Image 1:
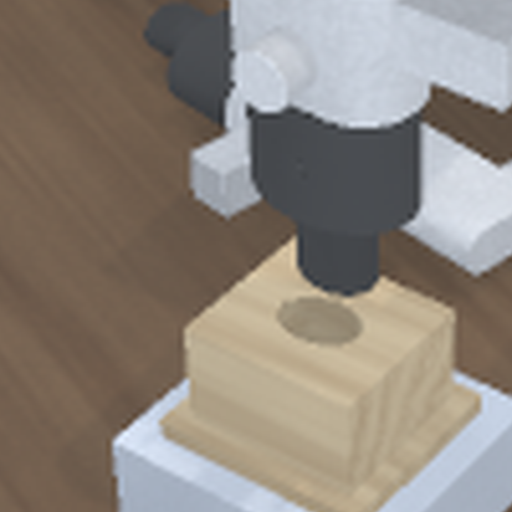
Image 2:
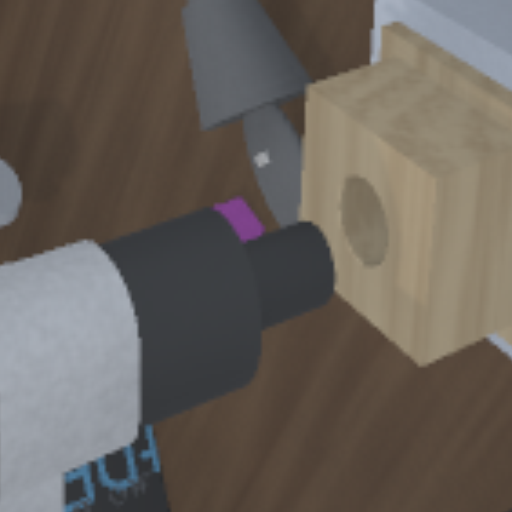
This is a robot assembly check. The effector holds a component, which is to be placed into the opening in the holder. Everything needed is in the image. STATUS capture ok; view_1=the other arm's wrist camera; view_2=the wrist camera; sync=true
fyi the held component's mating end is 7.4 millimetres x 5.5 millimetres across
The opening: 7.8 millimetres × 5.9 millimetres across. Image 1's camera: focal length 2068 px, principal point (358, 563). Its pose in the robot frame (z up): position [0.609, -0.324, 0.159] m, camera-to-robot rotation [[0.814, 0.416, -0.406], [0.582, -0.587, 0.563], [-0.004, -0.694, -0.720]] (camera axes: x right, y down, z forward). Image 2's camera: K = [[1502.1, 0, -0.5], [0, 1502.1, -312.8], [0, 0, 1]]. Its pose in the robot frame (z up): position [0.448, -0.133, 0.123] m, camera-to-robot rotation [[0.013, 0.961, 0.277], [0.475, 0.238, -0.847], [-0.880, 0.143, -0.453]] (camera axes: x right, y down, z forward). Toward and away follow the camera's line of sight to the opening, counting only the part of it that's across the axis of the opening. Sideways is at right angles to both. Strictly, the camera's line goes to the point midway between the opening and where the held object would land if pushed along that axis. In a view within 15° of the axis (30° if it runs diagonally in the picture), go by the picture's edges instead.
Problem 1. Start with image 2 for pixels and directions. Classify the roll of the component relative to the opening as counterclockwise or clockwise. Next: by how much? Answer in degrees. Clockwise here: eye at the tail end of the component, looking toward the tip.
0°

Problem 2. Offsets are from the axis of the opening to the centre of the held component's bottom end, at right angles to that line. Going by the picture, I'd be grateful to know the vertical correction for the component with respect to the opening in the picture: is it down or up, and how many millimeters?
Up, 1.5 mm

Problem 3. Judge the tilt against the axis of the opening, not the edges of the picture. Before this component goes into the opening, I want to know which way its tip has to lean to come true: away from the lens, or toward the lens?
Away from the lens

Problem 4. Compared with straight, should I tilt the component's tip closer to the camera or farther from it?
Farther from the camera.

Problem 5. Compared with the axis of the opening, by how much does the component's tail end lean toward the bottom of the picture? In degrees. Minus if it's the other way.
-1

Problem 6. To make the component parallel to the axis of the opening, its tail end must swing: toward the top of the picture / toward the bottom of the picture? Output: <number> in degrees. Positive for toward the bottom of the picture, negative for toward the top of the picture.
1
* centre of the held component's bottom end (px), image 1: (338, 272)
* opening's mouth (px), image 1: (320, 319)
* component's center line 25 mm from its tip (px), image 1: (330, 14)
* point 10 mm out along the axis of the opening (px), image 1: (317, 224)
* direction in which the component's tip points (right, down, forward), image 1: [0.01, 0.67, 0.75]
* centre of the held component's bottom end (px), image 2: (314, 262)
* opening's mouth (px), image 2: (362, 221)
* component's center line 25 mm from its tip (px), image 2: (44, 365)
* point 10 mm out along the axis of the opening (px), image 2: (266, 259)
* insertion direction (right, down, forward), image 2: [0.88, -0.14, 0.45]
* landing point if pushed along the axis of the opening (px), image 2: (365, 241)
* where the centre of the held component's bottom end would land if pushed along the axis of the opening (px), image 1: (338, 322)

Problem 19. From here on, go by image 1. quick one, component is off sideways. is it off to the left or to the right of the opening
to the right

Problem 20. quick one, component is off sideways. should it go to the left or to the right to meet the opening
to the left
